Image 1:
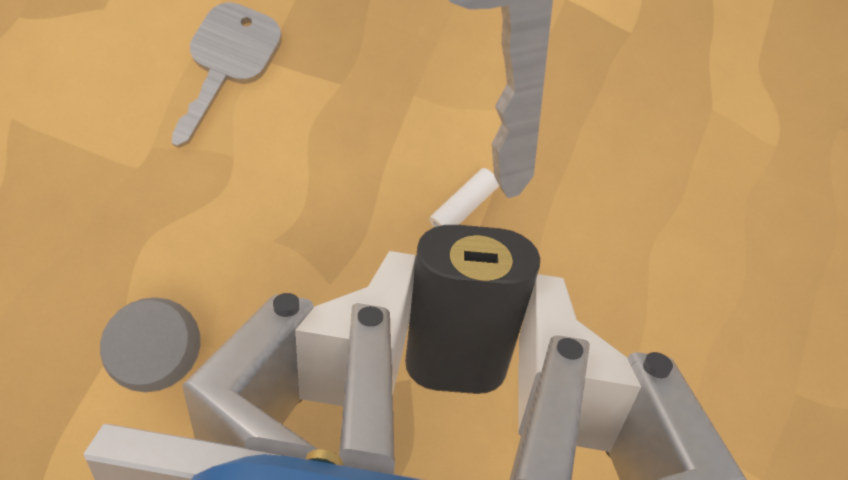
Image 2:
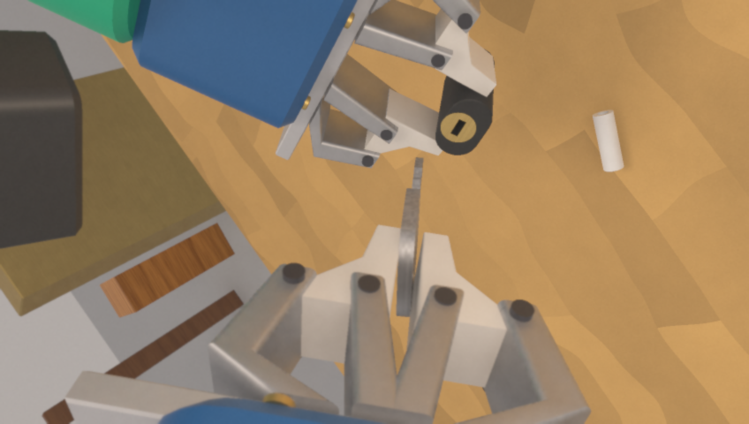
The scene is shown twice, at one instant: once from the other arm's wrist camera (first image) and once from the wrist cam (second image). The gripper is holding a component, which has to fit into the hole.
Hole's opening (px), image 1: [481, 257]
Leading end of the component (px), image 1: [509, 192]
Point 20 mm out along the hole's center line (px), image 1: [498, 176]
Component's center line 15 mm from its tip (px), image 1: [516, 106]
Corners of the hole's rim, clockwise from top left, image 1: [463, 250], [497, 253], [498, 263], [464, 260]
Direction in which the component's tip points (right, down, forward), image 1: [0.04, 0.73, 0.68]
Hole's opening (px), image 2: [458, 127]
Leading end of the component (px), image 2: [419, 160]
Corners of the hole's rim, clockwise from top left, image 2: [459, 119], [466, 122], [457, 136], [450, 133]
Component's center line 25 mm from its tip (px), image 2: [414, 207]
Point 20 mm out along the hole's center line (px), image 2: [454, 162]
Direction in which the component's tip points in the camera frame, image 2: [0.13, -0.60, 0.79]
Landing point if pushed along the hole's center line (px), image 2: [428, 115]
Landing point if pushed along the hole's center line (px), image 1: [484, 301]

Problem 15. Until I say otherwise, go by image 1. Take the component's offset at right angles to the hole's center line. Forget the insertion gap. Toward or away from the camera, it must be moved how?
Away from the camera

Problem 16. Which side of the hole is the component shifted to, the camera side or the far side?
The camera side, 11.2 mm.

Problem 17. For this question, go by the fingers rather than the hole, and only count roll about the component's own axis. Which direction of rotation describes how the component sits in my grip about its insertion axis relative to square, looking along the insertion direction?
Counterclockwise

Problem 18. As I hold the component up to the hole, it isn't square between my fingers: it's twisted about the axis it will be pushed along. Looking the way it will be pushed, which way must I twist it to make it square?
Clockwise

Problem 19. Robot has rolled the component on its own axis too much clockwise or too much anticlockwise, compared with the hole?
anticlockwise

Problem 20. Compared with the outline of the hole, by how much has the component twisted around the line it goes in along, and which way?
Anticlockwise, 23°.

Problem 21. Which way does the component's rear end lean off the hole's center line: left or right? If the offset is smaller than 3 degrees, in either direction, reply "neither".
Left

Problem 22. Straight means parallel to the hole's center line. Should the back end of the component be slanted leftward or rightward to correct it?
It should be slanted rightward.
